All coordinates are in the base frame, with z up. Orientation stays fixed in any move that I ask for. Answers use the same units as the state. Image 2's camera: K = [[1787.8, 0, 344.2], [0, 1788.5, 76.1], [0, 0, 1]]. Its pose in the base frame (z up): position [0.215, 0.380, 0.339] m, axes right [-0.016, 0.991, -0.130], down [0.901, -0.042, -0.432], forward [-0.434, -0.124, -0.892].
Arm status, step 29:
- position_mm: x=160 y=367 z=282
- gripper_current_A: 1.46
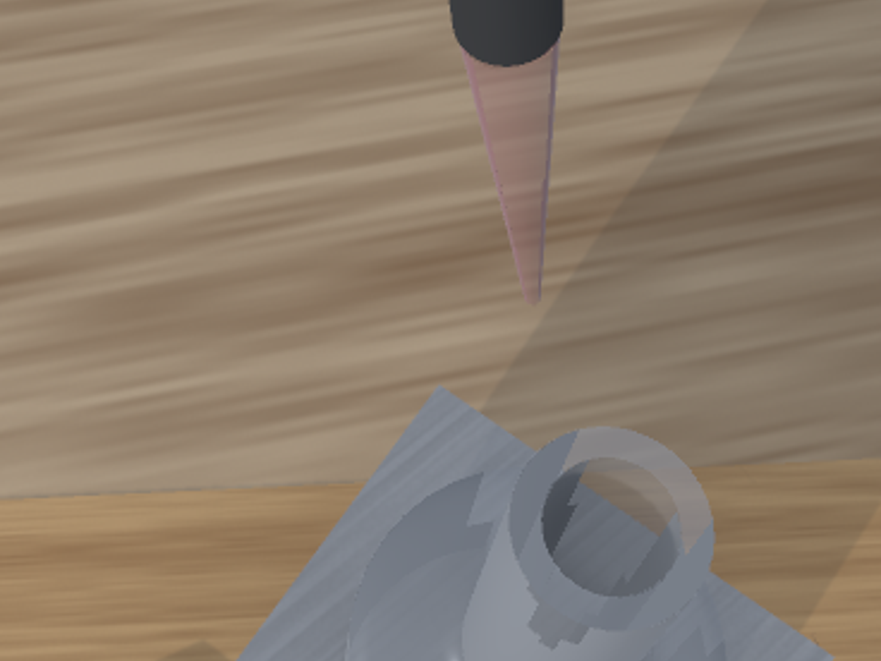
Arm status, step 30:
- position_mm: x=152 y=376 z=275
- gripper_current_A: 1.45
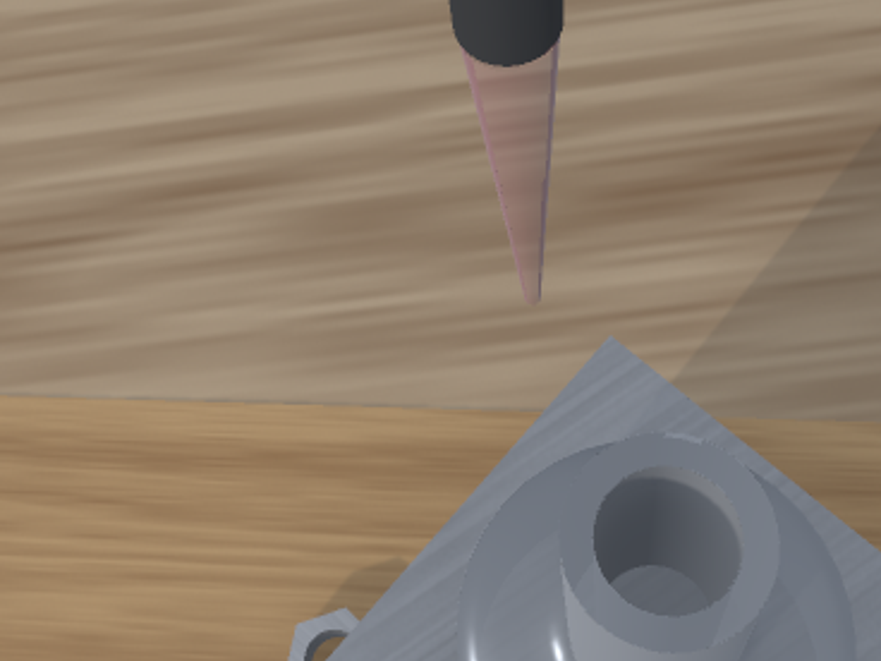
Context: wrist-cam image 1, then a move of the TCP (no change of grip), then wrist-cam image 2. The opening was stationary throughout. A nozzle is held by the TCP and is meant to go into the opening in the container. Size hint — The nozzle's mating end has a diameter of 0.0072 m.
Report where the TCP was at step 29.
x=160 y=367 z=282

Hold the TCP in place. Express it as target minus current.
x=0 y=0 z=0
